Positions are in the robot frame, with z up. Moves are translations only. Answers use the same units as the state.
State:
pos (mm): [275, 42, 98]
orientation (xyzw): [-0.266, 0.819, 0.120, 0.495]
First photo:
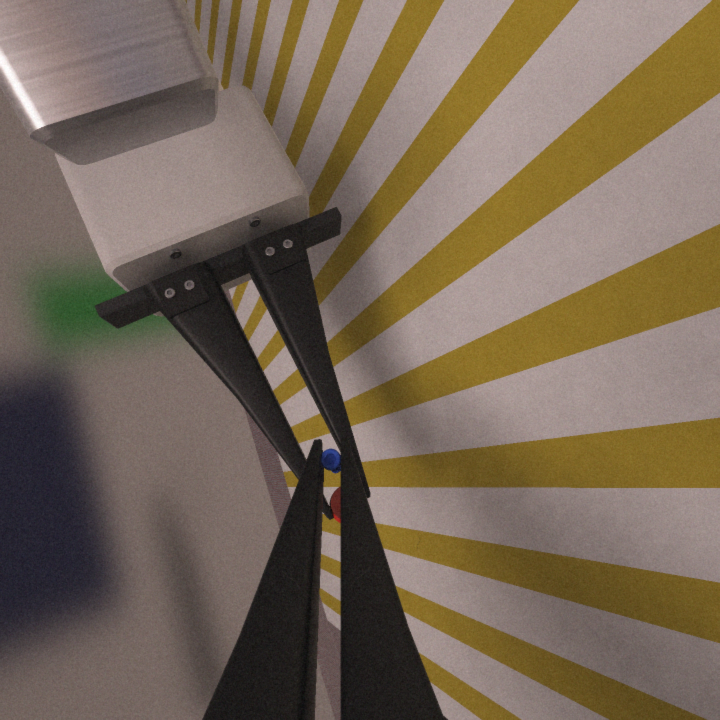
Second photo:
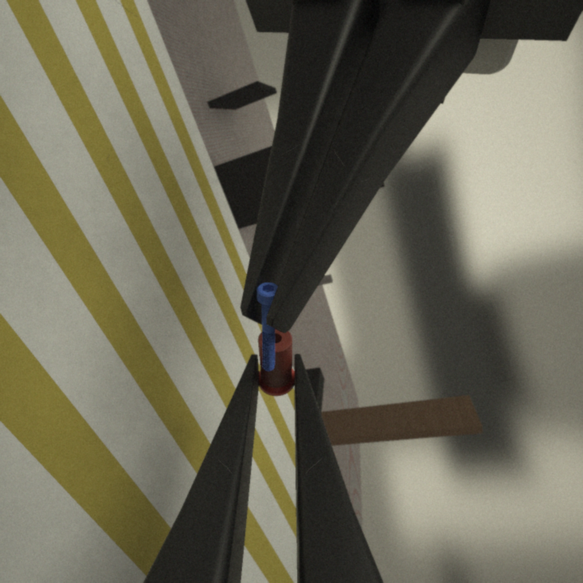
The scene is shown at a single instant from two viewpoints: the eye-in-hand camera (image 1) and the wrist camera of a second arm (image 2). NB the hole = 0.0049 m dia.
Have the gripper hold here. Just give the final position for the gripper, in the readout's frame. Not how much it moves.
[275, 42, 98]
